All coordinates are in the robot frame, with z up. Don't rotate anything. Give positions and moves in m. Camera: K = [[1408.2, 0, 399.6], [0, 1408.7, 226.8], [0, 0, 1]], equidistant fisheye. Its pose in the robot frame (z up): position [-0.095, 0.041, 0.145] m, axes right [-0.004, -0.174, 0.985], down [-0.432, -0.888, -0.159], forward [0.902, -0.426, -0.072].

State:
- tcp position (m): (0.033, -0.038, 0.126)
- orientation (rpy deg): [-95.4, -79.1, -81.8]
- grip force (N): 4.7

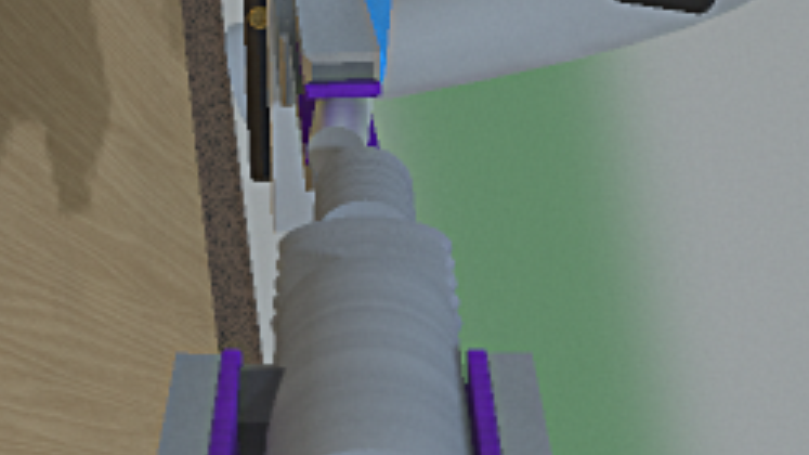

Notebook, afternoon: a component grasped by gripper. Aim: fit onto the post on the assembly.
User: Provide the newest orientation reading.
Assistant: [-95.4, -79.1, -81.8]
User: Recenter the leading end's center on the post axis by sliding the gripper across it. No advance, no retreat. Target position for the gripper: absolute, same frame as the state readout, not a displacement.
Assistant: (0.033, -0.035, 0.122)
